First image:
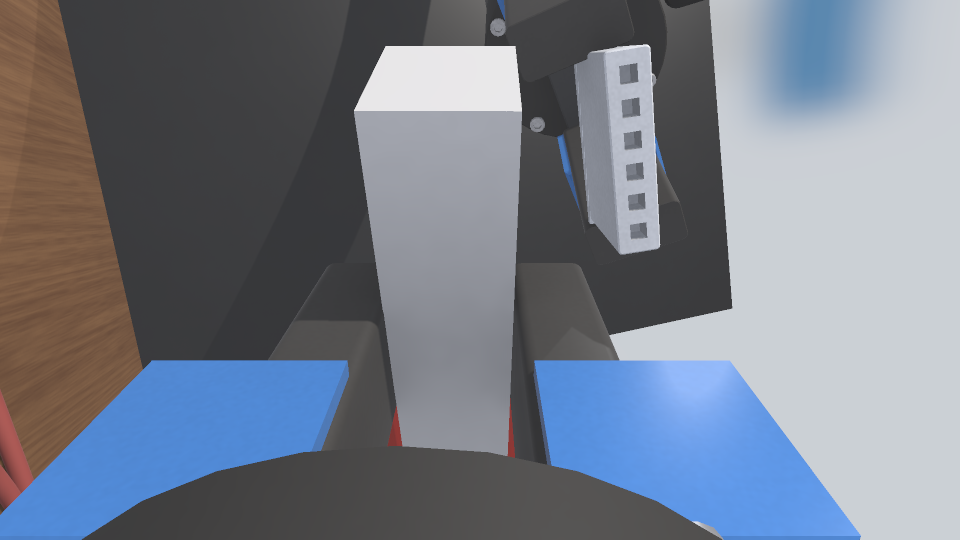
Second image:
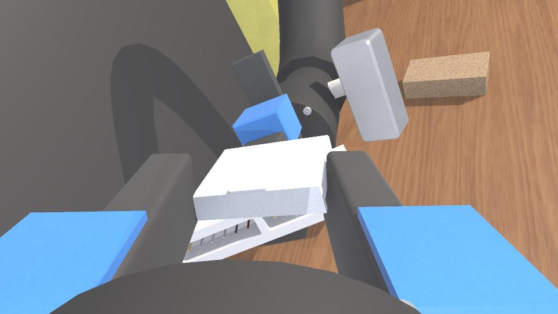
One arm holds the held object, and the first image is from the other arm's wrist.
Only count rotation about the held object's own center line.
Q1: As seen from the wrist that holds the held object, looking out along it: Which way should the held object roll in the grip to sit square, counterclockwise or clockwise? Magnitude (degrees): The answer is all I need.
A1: 16 degrees clockwise

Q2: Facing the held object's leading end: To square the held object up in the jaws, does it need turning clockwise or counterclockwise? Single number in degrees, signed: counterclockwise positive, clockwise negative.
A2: +16

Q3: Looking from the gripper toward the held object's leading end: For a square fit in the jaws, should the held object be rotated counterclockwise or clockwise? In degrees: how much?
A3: 16 degrees clockwise

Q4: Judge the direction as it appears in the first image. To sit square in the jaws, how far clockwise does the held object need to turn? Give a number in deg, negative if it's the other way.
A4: -16

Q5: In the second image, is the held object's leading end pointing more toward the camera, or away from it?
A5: Away
